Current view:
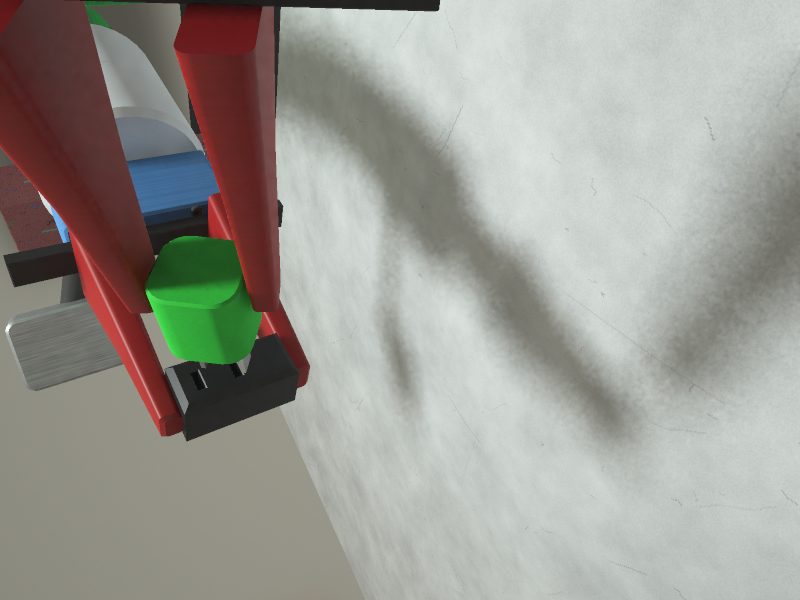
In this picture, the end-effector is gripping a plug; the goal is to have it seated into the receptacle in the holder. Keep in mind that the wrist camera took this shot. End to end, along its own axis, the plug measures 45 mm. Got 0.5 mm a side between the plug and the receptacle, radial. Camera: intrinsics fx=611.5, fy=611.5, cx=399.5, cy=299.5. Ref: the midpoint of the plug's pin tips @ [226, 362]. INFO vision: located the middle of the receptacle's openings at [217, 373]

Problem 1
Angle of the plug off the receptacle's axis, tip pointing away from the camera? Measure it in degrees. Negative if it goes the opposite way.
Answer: 1.4
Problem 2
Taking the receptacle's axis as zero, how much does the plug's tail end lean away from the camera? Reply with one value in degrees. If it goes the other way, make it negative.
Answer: -1.4
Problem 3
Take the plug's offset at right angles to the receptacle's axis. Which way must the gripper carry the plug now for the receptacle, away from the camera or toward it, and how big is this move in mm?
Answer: Away from the camera, 3.3 mm.
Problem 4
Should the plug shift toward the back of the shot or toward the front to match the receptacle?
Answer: Toward the back
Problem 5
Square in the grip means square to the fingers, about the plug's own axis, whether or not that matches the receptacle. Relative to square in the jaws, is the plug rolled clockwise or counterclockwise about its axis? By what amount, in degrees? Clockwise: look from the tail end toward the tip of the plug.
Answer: 8.7° clockwise
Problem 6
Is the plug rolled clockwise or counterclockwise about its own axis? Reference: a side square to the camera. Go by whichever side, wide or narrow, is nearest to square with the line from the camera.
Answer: Clockwise
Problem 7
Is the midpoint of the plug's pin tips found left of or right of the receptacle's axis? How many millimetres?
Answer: 3.0 mm right
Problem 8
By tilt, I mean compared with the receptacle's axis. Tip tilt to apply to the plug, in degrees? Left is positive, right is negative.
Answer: +9.7°
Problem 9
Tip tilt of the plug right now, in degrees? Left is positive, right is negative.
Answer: -9.7°
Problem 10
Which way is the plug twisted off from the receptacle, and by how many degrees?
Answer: Clockwise, 37.0°
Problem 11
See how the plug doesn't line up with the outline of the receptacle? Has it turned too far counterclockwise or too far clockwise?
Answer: clockwise
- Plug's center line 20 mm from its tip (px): [215, 325]
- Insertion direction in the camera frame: [-0.22, 0.65, 0.73]
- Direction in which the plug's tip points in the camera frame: [-0.06, 0.63, 0.78]
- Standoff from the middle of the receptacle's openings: 11.0 mm
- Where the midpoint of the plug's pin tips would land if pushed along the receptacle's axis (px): [226, 381]
